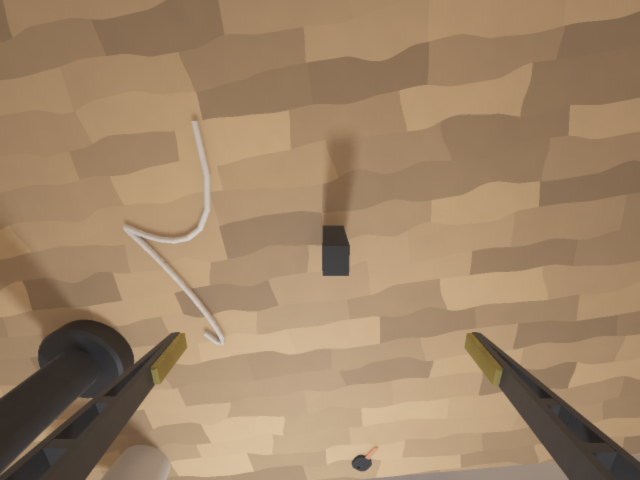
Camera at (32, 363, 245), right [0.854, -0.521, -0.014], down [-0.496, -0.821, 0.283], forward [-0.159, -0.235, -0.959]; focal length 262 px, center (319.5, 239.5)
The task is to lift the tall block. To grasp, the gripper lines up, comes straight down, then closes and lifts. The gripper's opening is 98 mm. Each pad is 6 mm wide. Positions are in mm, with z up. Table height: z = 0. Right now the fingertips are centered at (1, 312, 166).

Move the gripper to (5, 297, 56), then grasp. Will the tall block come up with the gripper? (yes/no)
yes

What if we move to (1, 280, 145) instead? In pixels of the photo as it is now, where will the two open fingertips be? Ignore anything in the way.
(254, 359) and (467, 359)

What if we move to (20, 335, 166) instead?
(184, 262) and (490, 260)

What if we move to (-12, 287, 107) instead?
(245, 314) and (408, 314)

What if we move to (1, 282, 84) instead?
(274, 293) and (418, 292)

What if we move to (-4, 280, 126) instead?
(255, 339) and (439, 340)
